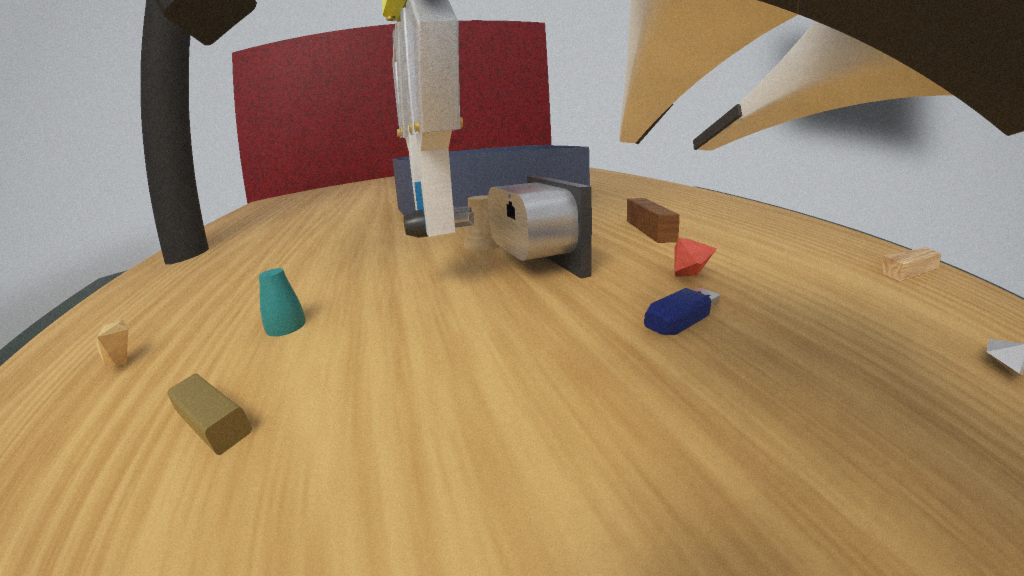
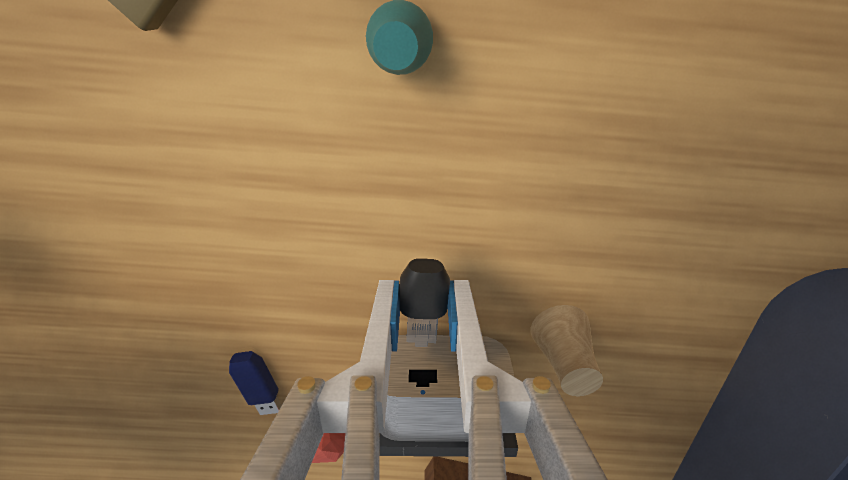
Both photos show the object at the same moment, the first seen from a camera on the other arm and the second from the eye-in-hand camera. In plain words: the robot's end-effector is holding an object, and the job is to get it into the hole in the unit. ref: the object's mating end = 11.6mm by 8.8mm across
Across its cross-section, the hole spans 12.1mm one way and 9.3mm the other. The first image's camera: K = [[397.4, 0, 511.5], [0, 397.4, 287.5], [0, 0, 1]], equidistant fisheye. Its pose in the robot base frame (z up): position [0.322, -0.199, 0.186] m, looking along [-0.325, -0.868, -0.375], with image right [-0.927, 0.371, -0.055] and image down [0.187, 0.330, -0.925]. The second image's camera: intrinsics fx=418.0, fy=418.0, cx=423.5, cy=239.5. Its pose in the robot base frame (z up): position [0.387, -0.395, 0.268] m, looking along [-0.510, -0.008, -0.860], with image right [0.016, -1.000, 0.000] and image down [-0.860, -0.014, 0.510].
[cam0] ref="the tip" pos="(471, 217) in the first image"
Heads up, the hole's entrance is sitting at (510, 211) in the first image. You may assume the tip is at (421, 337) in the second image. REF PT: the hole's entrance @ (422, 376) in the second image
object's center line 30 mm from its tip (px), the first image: (414, 224)
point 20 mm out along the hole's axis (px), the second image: (423, 341)
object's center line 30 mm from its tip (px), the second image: (425, 276)
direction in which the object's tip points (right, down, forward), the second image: [-0.05, 0.85, 0.52]
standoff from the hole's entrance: 22.6 mm
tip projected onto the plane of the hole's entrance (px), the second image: (420, 376)
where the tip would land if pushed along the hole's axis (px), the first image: (511, 211)
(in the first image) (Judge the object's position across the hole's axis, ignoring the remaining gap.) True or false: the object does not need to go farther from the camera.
False
